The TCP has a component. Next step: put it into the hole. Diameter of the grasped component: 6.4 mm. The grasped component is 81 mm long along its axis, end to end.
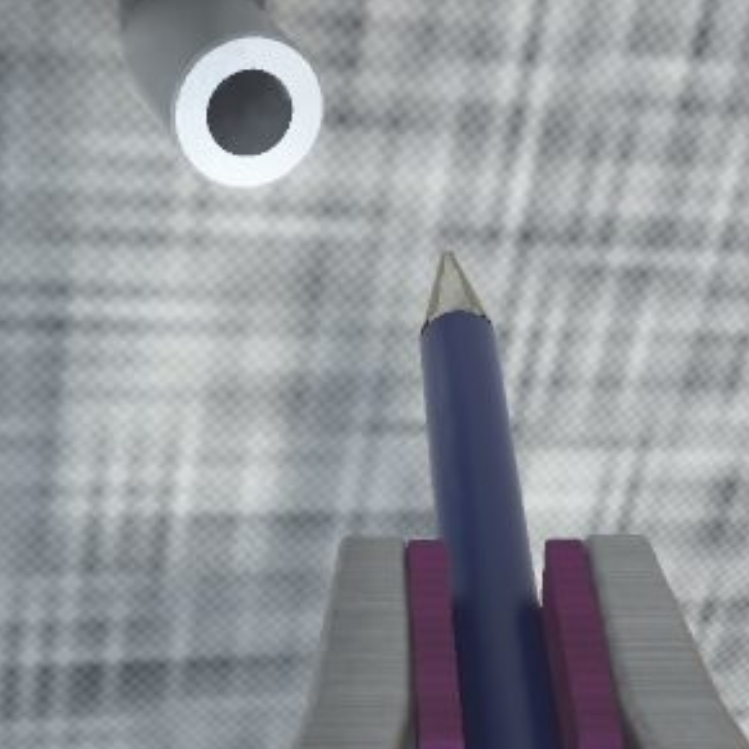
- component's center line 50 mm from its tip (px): (484, 552)
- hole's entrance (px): (249, 113)
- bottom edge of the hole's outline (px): (251, 156)
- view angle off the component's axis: 24 degrees
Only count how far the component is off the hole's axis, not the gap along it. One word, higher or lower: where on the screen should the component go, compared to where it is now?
higher
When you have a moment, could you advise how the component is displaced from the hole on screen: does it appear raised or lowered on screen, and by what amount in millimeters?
Lowered, 14 mm
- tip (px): (447, 256)
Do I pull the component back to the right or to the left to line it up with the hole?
left
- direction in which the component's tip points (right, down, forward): [-0.01, -0.56, 0.83]
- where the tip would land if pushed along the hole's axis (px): (434, 242)
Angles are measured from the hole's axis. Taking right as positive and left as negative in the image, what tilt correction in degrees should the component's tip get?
-18°
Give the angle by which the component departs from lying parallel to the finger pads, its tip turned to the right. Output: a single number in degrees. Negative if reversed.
0
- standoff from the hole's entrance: 3 mm
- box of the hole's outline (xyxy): [206, 69, 292, 156]
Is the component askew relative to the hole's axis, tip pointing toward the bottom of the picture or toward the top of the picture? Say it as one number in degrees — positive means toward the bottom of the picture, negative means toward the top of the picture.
-1
